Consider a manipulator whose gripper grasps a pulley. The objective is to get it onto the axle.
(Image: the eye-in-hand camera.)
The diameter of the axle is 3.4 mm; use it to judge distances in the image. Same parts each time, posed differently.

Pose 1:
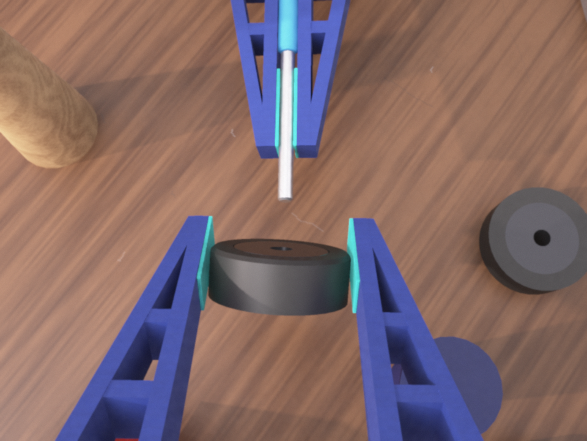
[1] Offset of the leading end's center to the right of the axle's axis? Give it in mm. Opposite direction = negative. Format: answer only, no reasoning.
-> -0.7
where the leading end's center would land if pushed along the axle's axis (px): [282, 192]
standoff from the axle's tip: 12.1 mm

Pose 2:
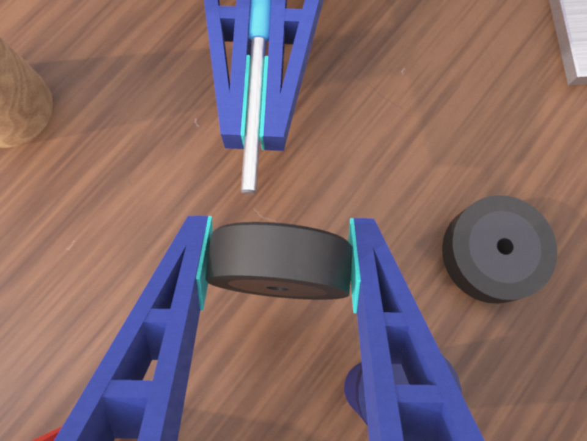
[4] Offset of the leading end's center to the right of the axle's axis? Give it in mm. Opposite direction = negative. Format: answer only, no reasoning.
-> 7.6
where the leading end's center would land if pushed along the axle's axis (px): [284, 192]
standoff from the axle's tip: 10.0 mm

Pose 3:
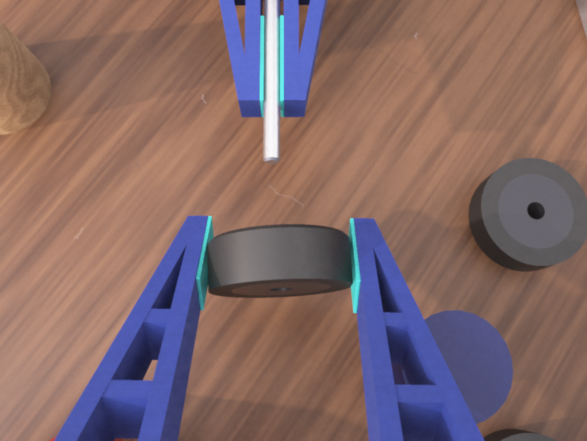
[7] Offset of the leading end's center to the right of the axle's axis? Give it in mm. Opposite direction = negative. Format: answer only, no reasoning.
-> 1.4
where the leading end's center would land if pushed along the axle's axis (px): [278, 173]
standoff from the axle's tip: 14.3 mm

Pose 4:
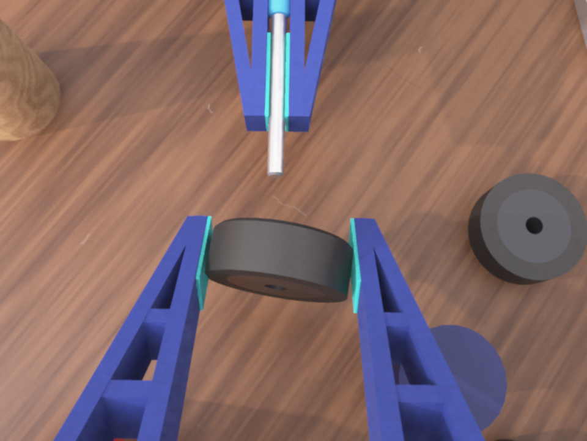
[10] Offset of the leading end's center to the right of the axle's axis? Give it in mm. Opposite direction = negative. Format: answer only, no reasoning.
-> 2.0
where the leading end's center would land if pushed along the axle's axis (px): [285, 181]
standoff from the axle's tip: 12.2 mm
